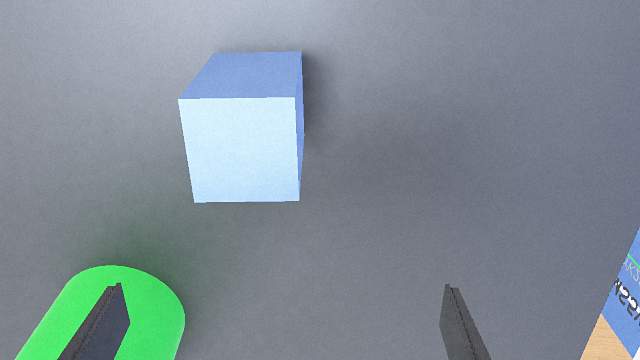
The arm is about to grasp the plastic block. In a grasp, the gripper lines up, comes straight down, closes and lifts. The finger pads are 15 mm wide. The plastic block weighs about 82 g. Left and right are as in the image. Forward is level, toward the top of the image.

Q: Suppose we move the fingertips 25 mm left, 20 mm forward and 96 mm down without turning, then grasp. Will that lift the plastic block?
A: Yes.

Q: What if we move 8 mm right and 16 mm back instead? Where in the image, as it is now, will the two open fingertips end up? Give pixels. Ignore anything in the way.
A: (163, 344) and (462, 346)

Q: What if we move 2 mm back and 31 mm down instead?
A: (159, 243) and (421, 244)

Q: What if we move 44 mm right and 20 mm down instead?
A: (289, 259) and (569, 260)

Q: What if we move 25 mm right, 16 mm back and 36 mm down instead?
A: (241, 267) and (485, 268)

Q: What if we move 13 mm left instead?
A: (78, 302) and (393, 304)

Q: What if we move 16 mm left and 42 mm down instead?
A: (122, 220) and (371, 221)
